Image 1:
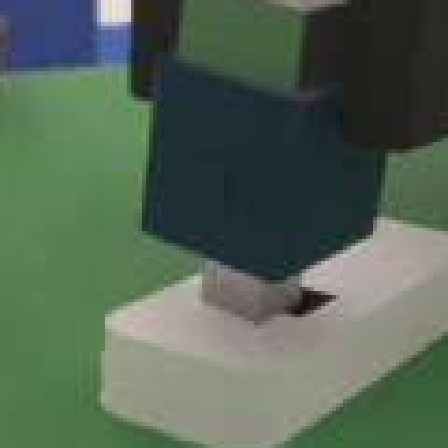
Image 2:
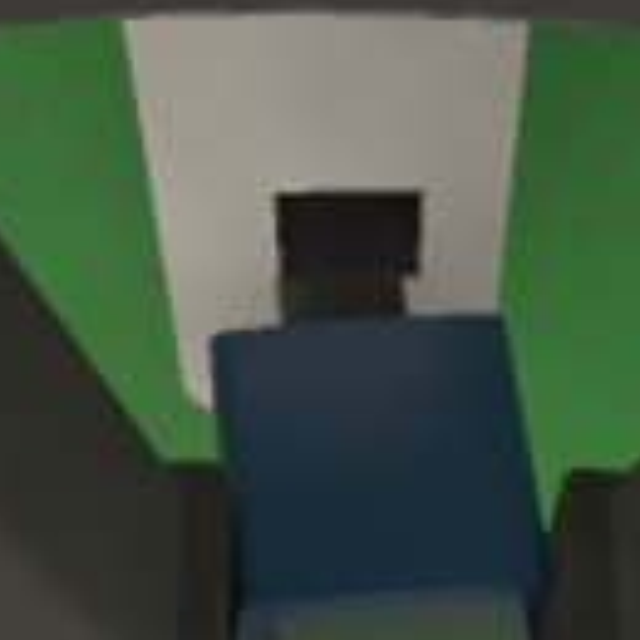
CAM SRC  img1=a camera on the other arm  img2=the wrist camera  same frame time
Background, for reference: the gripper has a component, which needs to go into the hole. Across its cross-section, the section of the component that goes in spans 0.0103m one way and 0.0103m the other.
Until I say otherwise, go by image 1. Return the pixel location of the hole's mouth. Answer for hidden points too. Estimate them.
(285, 297)
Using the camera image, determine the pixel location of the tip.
(248, 302)
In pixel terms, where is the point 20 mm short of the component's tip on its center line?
(268, 169)
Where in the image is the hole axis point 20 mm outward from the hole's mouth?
(295, 163)
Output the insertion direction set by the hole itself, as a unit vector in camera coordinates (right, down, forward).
[0.01, 0.93, 0.37]
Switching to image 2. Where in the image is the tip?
(336, 306)
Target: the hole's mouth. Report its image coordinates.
(349, 234)
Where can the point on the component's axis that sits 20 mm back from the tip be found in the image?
(365, 500)
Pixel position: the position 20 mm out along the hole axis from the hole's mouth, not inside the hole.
(353, 427)
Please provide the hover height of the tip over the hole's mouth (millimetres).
1.2
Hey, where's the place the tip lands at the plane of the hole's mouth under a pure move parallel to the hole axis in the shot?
(336, 295)
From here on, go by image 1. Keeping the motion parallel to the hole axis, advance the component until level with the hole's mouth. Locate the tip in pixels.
(248, 310)
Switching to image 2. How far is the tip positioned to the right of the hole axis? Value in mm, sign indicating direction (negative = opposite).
-1.2
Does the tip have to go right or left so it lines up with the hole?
Right
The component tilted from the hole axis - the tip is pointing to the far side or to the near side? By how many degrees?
3 degrees to the near side
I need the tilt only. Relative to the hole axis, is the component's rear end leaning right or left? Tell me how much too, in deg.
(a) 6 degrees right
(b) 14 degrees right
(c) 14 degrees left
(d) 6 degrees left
a
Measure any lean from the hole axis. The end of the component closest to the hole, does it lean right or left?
It leans left.
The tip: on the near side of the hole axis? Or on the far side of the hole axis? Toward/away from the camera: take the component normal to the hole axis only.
Far side
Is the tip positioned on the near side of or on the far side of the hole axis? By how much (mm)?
8.6 mm to the far side
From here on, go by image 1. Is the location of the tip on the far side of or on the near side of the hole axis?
Near side
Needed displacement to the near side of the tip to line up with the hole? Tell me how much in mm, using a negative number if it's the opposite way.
-6.9
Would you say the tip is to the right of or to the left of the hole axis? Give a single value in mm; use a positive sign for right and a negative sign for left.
-5.2
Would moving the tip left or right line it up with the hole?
Right
